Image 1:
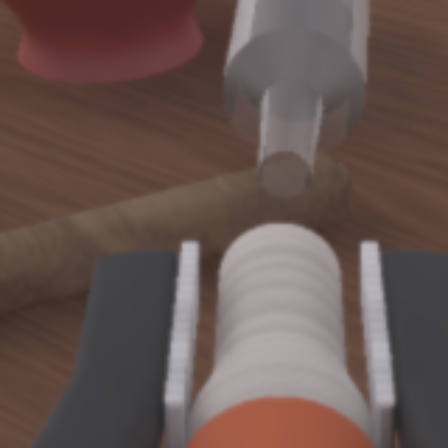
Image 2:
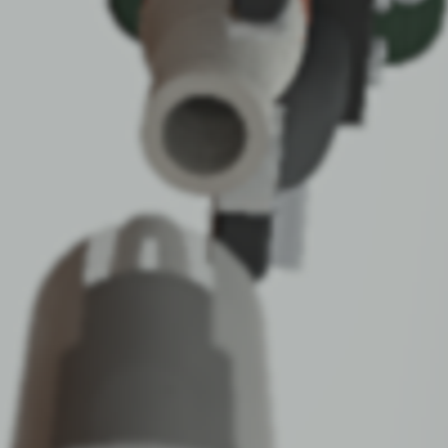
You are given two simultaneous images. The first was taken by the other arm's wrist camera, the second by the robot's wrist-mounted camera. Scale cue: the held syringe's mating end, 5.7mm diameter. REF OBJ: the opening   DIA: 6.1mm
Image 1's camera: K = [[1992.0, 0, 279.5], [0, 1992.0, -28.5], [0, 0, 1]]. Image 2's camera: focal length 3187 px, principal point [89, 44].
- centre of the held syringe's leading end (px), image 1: [284, 174]
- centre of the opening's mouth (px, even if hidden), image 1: [280, 279]
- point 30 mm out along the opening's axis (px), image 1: [280, 128]
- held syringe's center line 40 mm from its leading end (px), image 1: [303, 5]
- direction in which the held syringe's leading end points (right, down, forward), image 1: [-0.05, 0.35, -0.94]
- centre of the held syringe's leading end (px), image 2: [150, 246]
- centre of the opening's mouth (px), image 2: [204, 135]
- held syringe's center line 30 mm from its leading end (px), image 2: [144, 412]
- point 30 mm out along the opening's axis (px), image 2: [178, 285]
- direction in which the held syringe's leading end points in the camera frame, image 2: [0.03, -0.23, 0.97]
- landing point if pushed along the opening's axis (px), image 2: [174, 127]
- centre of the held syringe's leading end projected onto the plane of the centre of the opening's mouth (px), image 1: [285, 304]

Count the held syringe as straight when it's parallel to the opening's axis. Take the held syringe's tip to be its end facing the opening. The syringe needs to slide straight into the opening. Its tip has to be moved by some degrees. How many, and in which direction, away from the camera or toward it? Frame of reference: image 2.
3 degrees, toward the camera.

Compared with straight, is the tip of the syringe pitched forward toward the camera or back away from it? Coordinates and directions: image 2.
The tip is pitched back away from the camera.

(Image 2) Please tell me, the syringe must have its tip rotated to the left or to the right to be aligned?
To the right.

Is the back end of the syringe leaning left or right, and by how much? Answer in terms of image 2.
Right, 3°

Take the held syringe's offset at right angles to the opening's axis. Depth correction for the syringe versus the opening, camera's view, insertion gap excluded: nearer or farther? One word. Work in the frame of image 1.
nearer

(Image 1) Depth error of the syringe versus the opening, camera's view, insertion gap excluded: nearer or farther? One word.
farther
